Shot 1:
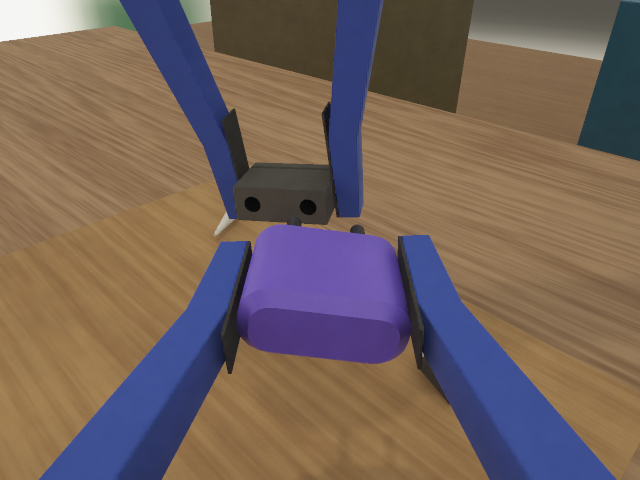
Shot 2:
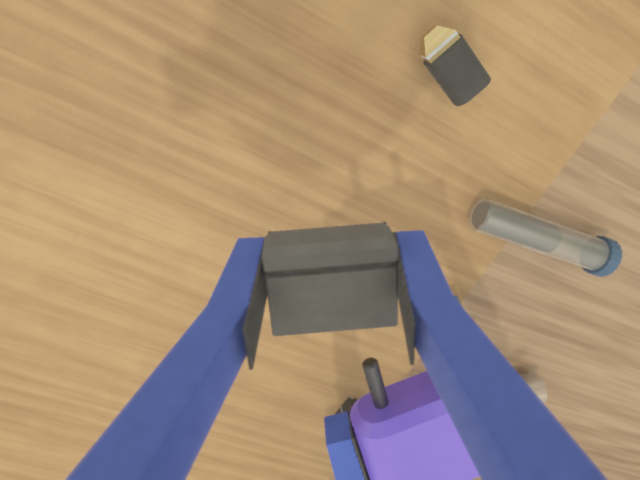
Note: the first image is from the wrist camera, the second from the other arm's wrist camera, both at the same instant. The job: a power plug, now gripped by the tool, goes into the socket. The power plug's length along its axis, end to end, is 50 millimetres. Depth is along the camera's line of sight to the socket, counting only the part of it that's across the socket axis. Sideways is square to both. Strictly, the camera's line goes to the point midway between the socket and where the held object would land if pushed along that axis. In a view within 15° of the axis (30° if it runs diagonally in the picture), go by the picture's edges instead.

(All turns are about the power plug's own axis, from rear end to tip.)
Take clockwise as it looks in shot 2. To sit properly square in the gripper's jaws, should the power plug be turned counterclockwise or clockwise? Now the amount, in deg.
10° clockwise
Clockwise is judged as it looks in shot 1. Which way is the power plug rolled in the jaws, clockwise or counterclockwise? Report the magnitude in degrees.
10° clockwise
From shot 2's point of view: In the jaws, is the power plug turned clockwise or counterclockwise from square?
Counterclockwise
